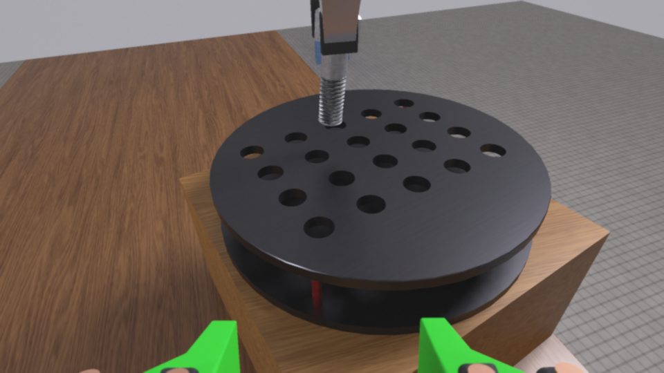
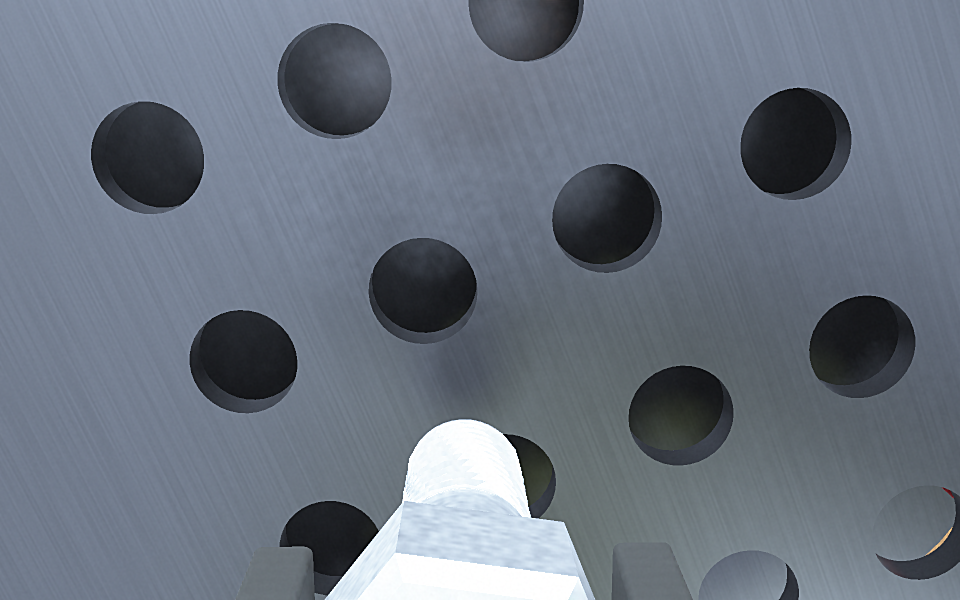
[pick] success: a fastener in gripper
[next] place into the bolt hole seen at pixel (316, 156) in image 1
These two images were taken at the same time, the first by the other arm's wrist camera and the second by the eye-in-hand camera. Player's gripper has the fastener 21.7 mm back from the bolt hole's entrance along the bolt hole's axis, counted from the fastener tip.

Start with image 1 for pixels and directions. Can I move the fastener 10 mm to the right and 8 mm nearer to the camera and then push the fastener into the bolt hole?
Not yet. That move goes the wrong way. Tilt the fastener's rear end 5.3 deg to the left, pivoting on its tip. Move the fastener 10 mm to the left and 8 mm nearer to the camera. Then push it straight in.
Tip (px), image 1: (330, 121)
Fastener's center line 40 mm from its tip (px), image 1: (334, 59)
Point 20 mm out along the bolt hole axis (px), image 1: (315, 129)
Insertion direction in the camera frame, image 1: [0.02, 0.80, 0.60]
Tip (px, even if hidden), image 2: (464, 472)
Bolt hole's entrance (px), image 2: (504, 483)
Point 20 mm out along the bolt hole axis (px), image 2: (509, 538)
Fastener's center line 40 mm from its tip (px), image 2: (464, 588)
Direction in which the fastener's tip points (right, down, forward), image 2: [-0.02, -0.14, 0.99]
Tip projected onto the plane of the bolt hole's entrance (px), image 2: (463, 419)
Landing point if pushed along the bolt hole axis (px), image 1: (331, 149)
